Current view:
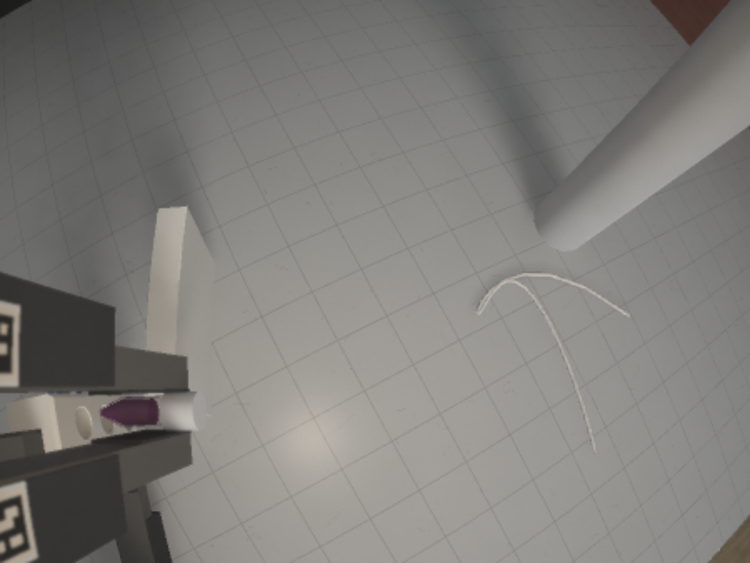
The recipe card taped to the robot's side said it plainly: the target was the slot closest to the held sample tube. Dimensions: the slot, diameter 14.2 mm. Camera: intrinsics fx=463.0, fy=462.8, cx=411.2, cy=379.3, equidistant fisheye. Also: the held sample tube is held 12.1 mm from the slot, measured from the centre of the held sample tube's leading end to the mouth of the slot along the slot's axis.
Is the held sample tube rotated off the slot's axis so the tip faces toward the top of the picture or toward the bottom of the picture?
up

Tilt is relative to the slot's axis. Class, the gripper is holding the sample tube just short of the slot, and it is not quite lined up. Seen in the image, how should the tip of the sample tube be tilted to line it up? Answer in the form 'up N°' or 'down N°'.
down 8°

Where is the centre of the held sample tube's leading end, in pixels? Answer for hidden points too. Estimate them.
(101, 412)

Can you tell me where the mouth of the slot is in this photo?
(84, 422)

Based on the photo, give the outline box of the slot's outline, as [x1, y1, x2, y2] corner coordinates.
[76, 407, 92, 438]

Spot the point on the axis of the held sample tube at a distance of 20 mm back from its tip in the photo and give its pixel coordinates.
(139, 412)

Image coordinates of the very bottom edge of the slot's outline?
(87, 438)

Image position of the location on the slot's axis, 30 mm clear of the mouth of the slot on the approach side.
(140, 411)

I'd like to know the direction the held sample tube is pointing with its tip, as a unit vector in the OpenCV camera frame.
[-1.00, 0.03, -0.07]

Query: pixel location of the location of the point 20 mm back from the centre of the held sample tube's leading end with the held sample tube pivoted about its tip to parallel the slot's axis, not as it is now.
(140, 404)

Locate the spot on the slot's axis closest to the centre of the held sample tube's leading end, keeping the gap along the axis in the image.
(106, 418)

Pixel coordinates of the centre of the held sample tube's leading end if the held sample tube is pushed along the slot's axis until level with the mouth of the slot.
(79, 417)
